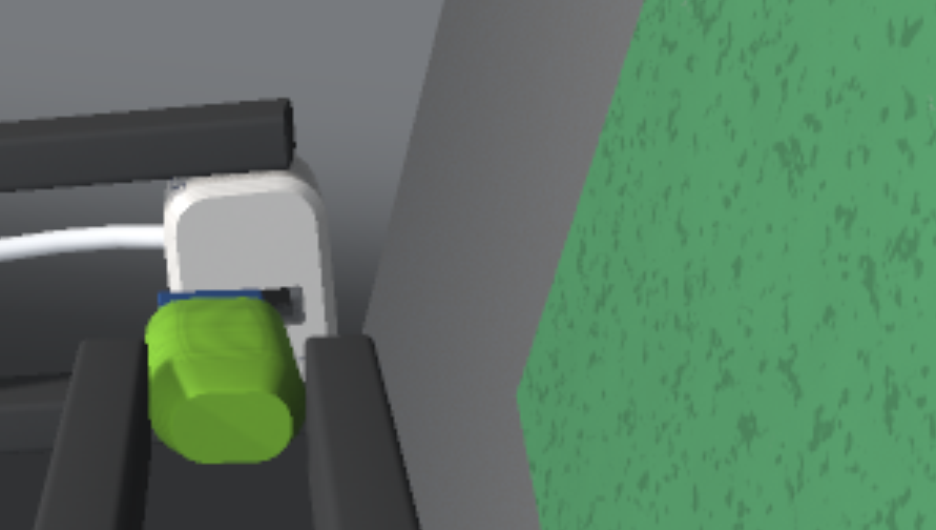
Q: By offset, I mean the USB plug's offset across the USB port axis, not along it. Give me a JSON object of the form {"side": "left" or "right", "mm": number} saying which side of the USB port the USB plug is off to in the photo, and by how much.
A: {"side": "left", "mm": 5.2}
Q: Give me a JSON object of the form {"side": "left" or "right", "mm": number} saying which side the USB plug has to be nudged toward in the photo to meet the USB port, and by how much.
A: {"side": "right", "mm": 5.2}
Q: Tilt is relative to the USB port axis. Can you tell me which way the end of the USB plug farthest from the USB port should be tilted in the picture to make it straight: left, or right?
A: Left
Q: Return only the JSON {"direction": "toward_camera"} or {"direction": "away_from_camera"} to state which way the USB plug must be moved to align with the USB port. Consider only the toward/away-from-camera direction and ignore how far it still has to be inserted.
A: {"direction": "away_from_camera"}
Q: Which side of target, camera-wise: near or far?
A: Near.
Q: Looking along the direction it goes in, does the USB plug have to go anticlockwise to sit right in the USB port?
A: Yes
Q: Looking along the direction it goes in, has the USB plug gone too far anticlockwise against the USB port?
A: No
